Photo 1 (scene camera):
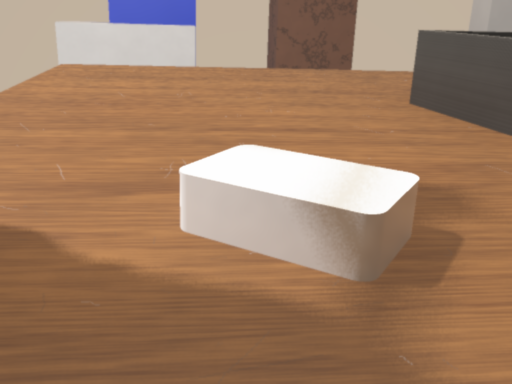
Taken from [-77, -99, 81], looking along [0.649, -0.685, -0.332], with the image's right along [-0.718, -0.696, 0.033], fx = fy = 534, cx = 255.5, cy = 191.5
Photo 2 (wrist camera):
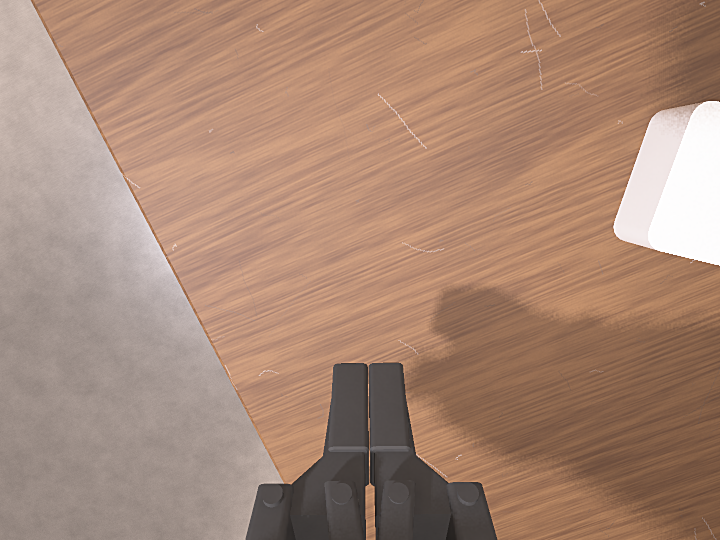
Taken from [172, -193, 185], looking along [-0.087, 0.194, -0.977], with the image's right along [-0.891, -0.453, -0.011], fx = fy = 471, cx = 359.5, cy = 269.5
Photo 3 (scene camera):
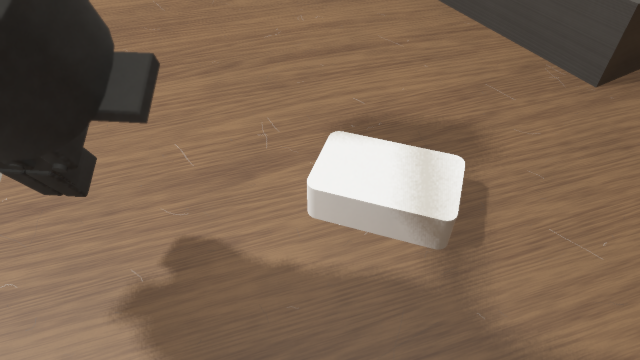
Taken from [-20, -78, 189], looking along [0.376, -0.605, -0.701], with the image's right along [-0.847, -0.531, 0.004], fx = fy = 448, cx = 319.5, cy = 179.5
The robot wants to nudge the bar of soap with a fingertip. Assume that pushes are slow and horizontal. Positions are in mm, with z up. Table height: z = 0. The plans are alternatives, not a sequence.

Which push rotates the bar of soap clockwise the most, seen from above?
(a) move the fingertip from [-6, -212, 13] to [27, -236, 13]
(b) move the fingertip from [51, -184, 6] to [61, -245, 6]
(b)
